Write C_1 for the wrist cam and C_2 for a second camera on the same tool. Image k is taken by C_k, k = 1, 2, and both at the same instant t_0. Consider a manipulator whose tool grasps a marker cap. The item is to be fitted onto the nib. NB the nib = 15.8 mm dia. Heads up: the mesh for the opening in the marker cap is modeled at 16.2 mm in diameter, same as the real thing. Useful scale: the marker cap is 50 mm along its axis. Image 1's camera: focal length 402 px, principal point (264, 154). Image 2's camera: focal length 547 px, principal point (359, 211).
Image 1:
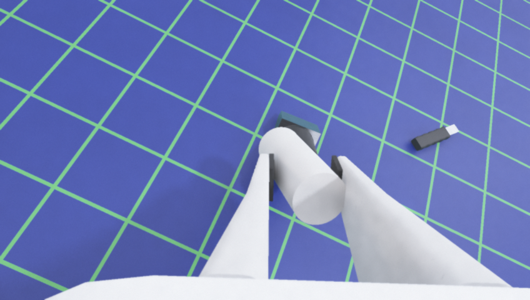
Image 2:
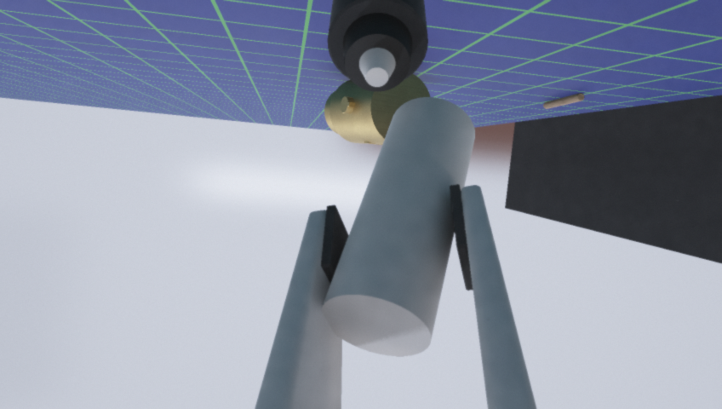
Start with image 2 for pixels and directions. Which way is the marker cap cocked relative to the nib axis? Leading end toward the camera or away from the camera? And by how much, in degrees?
toward, 1°
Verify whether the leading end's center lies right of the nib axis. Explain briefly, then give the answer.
Leading end at (432, 130), nib at (377, 77)
Gap along the axis ≈ 2.9 mm
Pushed straight on, it lands at (432, 122)
Its miss has a component of 52.9 px right
Scale that way ≈ 4.6 px/mm
Offset = 52.9 / 4.6 = 11.5 mm
So: yes
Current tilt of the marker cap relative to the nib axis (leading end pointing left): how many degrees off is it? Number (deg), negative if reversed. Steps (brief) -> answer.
Leading end at (432, 130)
50 mm back along its center line: (375, 325)
If it were straight, that would be at (451, 328)
The difference has a component of 75.5 px left
At about 6.16 px/mm, that's 75.5 / 6.16 = 12.3 mm
Its rear end leans asin(12.3 / 50) = 14° that way, so its leading end points right
So: -14
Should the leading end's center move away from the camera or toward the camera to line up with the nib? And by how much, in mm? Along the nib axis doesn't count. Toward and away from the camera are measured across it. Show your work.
Image 2: leading end at (432, 130), nib at (377, 77)
Image 1: leading end at (279, 147), nib at (298, 176)
Let g be the gap along the axis, d the offset away from image 2's camera, and s the offset to the right in image 2
s ≈ 11.5 mm
In image 2 it looks 11.4 mm out along the axis: 0.55 g + 0.83 d - 0.07 s = 11.4
In image 1 it looks -13.7 mm out along the axis: 0.39 g - 0.86 d - 0.33 s = -13.7
Solving: g = 2.9 mm, d = 12.8 mm
So: toward, 12.8 mm
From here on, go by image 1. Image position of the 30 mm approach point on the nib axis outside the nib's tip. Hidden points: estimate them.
(303, 206)
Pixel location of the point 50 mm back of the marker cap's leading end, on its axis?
(319, 198)
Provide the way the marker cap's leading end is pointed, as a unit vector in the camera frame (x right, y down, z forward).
[-0.23, -0.35, 0.91]
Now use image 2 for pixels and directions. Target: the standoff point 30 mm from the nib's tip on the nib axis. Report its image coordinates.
(375, 175)
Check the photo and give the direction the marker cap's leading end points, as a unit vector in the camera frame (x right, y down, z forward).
[0.27, -0.74, 0.62]
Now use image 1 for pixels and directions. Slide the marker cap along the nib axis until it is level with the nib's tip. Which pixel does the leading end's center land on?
(279, 145)
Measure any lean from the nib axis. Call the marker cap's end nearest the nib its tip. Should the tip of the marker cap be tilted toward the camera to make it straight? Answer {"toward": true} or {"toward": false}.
{"toward": false}
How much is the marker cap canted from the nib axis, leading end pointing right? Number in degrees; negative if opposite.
-14
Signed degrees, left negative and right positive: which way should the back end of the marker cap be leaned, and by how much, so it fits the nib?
-14°
